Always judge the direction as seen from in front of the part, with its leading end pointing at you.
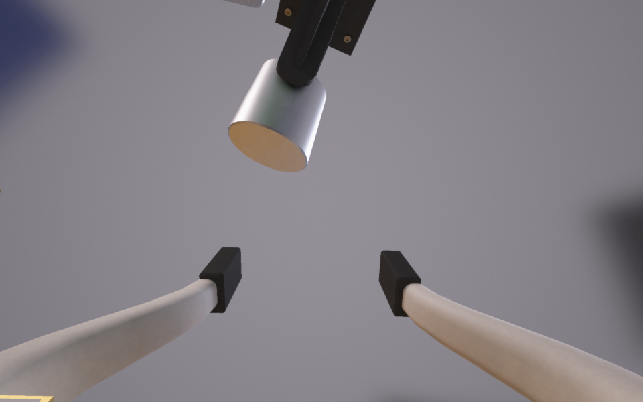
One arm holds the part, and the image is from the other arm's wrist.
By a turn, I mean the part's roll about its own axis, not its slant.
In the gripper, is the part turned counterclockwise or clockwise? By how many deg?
Clockwise, 9 degrees
